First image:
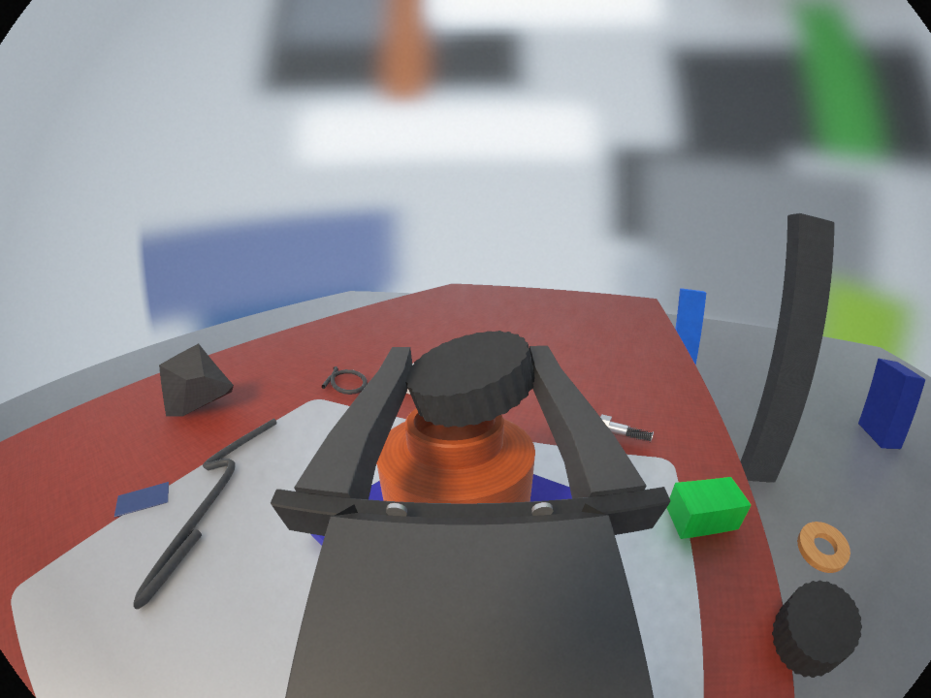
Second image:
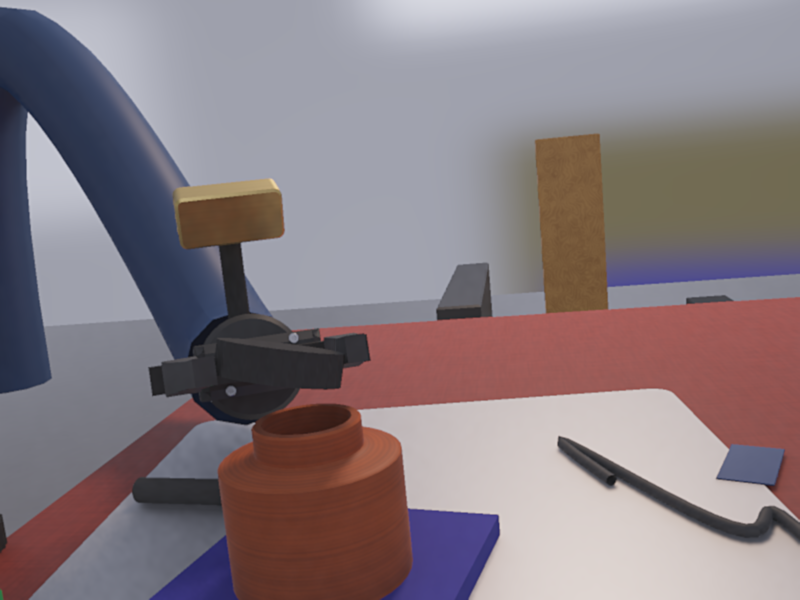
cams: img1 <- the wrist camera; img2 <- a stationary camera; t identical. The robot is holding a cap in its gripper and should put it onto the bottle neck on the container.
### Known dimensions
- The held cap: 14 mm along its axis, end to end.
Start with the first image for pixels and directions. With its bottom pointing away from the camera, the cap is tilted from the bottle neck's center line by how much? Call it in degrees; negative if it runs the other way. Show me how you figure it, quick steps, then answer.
If it were straight, the cap would be seen about 66° from end-on
It's seen about 60° from end-on
Its top leans 66 - 60 = 6° closer to the camera, so its bottom points farther from the camera
Answer: 6
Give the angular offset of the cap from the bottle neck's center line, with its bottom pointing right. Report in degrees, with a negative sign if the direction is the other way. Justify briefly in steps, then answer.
Bottom at [474, 387]
10 mm back along its center line: [468, 367]
If it were straight, that would be at [474, 365]
The difference has a component of 6.5 px left
At about 2.45 px/mm, that's 6.5 / 2.45 = 2.7 mm
Its top leans asin(2.7 / 10) = 16° that way, so its bottom points right
Answer: 16
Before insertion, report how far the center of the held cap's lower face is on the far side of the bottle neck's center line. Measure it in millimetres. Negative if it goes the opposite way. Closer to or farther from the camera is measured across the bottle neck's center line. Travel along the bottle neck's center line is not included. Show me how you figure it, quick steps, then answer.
The first image: bottom at [474, 387], bottle neck at [454, 418]
The second image: bottom at [277, 380], bottle neck at [306, 419]
Let g be the gap along the axis, d the offset away from the first image's camera, and s the offset to the right in the first image
s ≈ 9.1 mm
In the first image it looks 12.8 mm out along the axis: 0.87 g + 0.48 d - 0.02 s = 12.8
In the second image it looks 17.3 mm out along the axis: 0.96 g - 0.29 d - 0.05 s = 17.3
Solving: g = 17.2 mm, d = -4.2 mm
Answer: -4.2
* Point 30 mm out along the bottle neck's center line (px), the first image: [452, 355]
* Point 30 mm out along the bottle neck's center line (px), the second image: [298, 347]
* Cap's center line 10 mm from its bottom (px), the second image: [280, 355]
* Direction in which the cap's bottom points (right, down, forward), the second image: [-0.13, 0.99, -0.03]
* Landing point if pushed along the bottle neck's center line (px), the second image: [282, 420]
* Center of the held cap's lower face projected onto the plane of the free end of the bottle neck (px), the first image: [474, 423]
